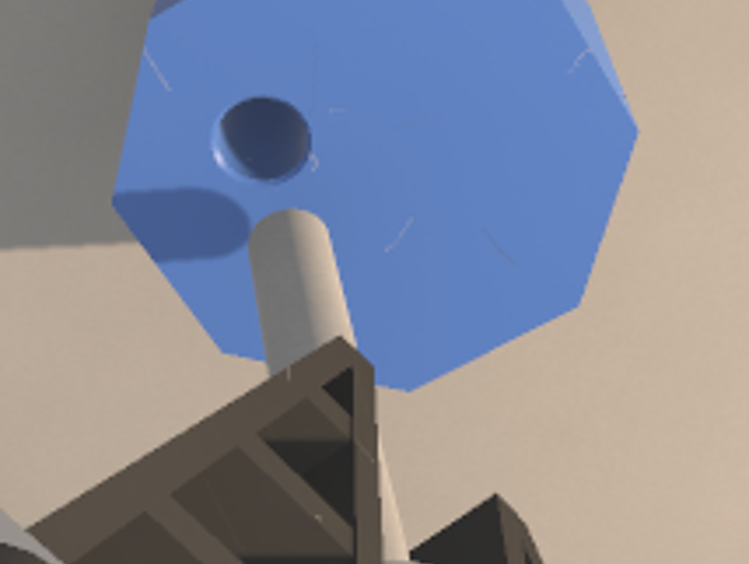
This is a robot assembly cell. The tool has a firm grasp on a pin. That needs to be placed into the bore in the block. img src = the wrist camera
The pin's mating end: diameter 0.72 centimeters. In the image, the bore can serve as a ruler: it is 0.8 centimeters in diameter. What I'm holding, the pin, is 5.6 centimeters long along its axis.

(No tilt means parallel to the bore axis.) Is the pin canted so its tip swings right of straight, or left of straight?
Left
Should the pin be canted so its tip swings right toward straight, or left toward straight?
Right
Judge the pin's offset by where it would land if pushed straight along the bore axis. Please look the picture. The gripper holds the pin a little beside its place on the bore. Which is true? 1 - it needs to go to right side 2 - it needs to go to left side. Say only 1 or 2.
2
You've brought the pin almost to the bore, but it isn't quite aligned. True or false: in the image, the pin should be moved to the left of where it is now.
True
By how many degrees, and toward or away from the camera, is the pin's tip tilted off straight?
4 degrees, toward the camera.
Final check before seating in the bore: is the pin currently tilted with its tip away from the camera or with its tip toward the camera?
It is tilted with its tip 4° toward the camera.
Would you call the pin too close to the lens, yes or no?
No
